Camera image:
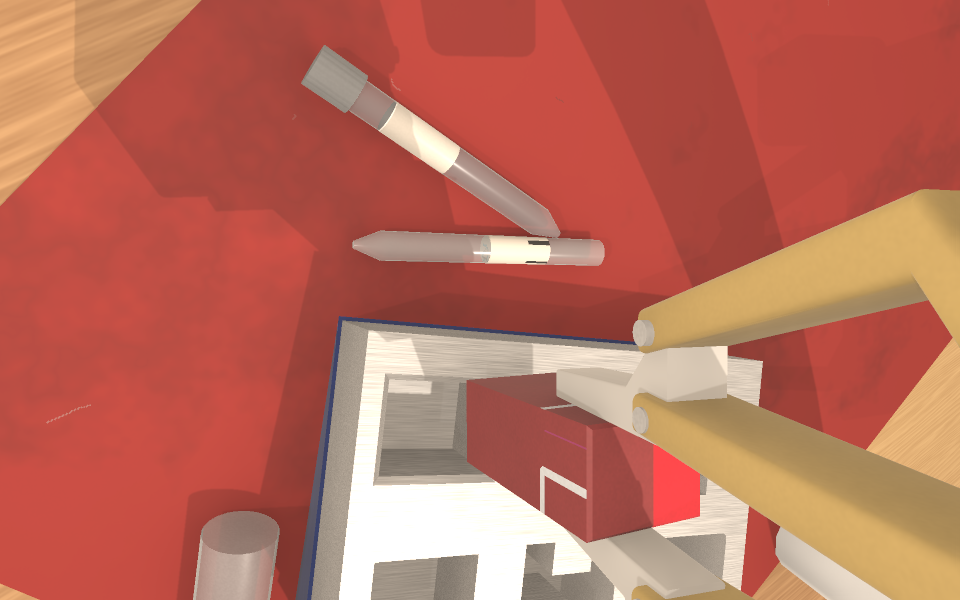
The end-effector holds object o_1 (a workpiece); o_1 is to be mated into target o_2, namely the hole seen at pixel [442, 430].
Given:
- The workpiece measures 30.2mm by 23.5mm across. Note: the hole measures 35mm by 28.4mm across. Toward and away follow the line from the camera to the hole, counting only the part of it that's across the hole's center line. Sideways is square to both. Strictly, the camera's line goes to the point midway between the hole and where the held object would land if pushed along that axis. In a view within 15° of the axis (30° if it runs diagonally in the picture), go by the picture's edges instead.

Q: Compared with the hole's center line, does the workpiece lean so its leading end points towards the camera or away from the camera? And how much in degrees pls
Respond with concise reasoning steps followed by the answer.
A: Leading end at (511, 414)
50 mm back along its center line: (618, 461)
If it were straight, that would be at (613, 463)
The difference has a component of 3.4 px away from the camera
At about 3.64 px/mm, that's 3.4 / 3.64 = 0.9 mm
Its back end leans asin(0.9 / 50) = 1° that way, so its leading end points towards the camera
Answer: towards, 1 deg
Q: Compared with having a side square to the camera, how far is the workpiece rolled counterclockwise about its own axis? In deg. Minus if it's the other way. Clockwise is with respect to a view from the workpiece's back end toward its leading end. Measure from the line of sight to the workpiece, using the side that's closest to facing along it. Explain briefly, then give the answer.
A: Across its leading end, its midline runs from (511, 378) to (511, 451)
Square to the camera, that would run from (525, 380) to (497, 449)
So it's rolled about 26° counterclockwise
Answer: 26
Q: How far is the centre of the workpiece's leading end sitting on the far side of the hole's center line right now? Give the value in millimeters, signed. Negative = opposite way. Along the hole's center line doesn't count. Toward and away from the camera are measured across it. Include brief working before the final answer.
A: Leading end at (511, 414), hole at (442, 430)
Gap along the axis ≈ 9.7 mm
Pushed straight in, it lands at (497, 408)
Its miss has a component of 37.9 px away from the camera
Scale that way ≈ 2.93 px/mm
Offset = 37.9 / 2.93 = 12.9 mm
Answer: 12.9
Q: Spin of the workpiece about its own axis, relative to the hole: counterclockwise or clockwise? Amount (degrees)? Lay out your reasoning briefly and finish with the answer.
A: Across its leading end, its midline runs from (511, 378) to (511, 451)
Matched to the hole, that would run from (515, 378) to (508, 451)
So it's rolled about 7° counterclockwise
Answer: counterclockwise, 7 deg
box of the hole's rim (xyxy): [380, 380, 499, 478]
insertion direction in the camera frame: [-0.41, -0.02, 0.91]
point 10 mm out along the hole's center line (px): (454, 438)
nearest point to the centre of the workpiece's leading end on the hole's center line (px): (454, 438)
